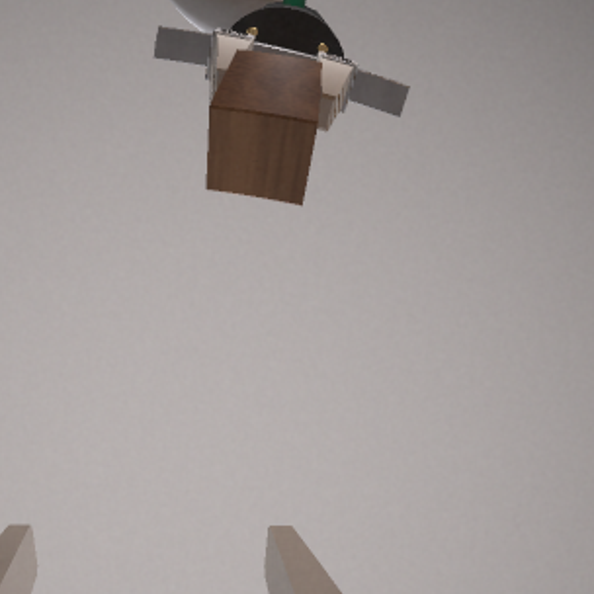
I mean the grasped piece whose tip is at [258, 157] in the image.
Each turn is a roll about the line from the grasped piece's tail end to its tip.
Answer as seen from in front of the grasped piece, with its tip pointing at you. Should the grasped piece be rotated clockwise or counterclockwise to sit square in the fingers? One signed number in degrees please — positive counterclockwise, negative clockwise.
-5

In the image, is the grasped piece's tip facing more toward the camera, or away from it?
Toward

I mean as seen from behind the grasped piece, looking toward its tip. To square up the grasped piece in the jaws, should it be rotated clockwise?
No
